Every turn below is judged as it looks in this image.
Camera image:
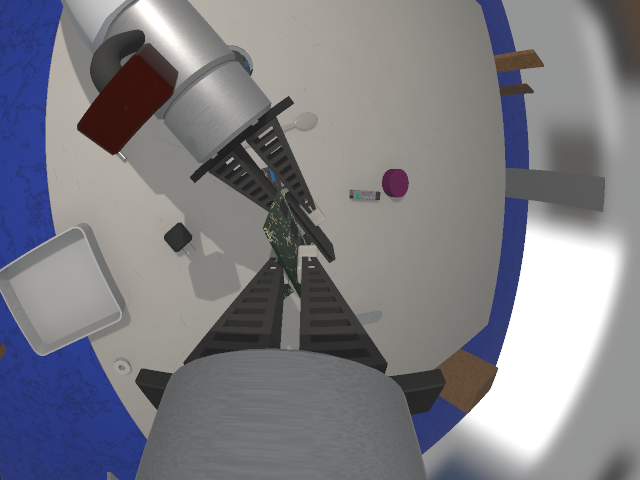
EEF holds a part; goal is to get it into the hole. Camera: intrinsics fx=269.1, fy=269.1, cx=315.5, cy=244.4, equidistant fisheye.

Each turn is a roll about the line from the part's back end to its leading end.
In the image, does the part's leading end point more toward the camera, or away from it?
Away
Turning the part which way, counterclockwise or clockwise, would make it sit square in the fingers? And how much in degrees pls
Clockwise, 22°
